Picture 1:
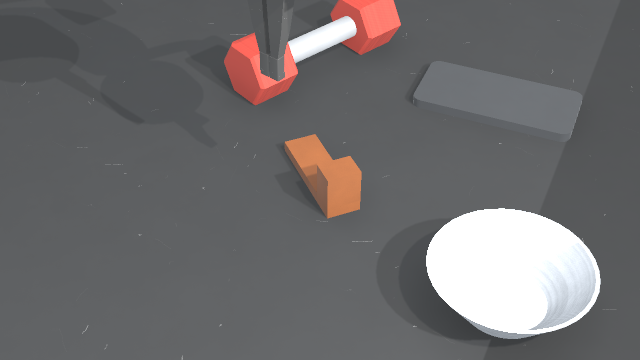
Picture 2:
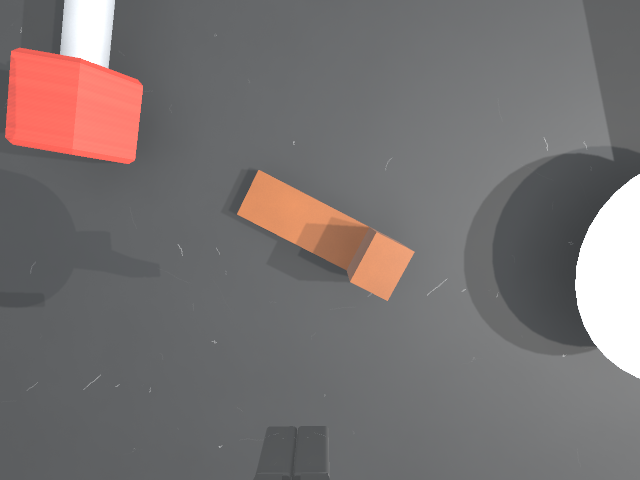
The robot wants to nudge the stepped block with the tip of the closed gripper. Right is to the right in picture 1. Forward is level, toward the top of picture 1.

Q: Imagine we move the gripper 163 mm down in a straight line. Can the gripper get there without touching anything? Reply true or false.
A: false
